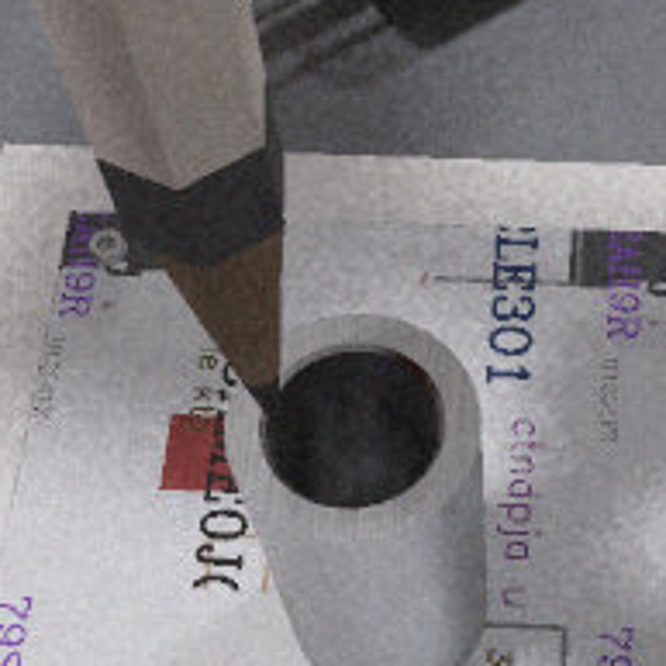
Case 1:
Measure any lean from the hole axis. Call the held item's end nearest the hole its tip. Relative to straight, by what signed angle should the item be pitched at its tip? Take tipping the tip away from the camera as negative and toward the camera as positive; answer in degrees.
-2°

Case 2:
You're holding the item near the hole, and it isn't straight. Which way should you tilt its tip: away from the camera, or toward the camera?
away

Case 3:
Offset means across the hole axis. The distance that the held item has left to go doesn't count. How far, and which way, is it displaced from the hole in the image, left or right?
6 mm left
